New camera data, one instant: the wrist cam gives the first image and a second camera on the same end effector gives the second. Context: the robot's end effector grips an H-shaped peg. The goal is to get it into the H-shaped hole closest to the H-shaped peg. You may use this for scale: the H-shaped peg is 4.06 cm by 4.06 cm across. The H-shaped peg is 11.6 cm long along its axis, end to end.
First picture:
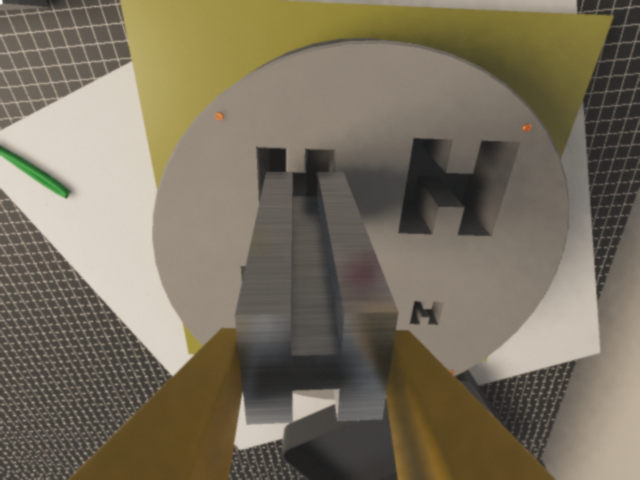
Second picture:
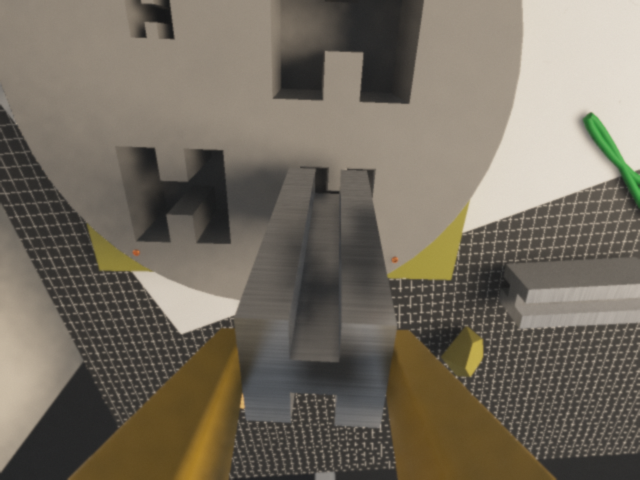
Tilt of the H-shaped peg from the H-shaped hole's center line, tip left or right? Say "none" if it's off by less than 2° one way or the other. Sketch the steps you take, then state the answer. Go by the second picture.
Tip at (326, 204)
50 mm back along its center line: (323, 252)
If it were straight, that would be at (329, 248)
The difference has a component of 6.8 px left
At about 2.33 px/mm, that's 6.8 / 2.33 = 2.9 mm
Its back end leans asin(2.9 / 50) = 3° that way, so its tip points right
Answer: Right
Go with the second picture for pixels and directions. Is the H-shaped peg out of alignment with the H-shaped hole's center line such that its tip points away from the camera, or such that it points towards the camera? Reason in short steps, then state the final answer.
If it were straight, the H-shaped peg would be seen about 22° from end-on
It's seen about 24° from end-on
Its back end leans 24 - 22 = 2° away from the camera, so its tip points towards the camera
Answer: Towards
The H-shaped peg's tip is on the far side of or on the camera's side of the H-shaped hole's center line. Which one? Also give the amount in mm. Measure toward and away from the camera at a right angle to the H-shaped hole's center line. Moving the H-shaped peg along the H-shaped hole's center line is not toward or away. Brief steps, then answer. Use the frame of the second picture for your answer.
The second picture: tip at (326, 204), H-shaped hole at (335, 203)
The first picture: tip at (304, 207), H-shaped hole at (296, 185)
Let g be the gap along the axis, d the offset away from the second picture's camera, and s the offset to the right in the second picture
s ≈ -4.8 mm
In the second picture it looks 0.2 mm out along the axis: 0.38 g + 0.93 d + 0.03 s = 0.2
In the first picture it looks 11.4 mm out along the axis: 0.37 g - 0.9 d + 0.24 s = 11.4
Solving: g = 17.5 mm, d = -6.8 mm
Answer: Camera's side, 6.8 mm
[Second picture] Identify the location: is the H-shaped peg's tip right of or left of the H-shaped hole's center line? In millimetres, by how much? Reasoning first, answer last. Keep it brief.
Tip at (326, 204), H-shaped hole at (335, 203)
Gap along the axis ≈ 17.6 mm
Pushed straight in, it lands at (325, 193)
Its miss has a component of 8.2 px left
Scale that way ≈ 1.68 px/mm
Offset = 8.2 / 1.68 = 4.9 mm
Answer: Left, 4.9 mm
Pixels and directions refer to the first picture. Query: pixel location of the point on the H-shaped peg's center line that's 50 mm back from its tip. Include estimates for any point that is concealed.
(308, 252)
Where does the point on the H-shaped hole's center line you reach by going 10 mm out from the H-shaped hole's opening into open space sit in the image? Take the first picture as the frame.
(295, 191)
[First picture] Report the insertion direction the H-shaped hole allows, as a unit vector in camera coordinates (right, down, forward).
[-0.01, -0.49, 0.87]
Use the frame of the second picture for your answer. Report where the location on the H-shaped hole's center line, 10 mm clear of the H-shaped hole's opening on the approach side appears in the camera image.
(335, 210)
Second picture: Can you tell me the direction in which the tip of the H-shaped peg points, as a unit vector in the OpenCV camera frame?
[0.05, -0.49, 0.87]
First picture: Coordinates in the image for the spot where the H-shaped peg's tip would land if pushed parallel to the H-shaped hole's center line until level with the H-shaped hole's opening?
(305, 195)
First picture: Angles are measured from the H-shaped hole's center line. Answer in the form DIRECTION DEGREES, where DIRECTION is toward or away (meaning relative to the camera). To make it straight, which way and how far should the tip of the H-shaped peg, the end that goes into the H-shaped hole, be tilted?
toward 2
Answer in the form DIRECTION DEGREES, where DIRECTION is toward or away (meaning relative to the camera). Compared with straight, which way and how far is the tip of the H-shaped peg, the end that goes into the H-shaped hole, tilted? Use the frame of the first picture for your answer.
away 2
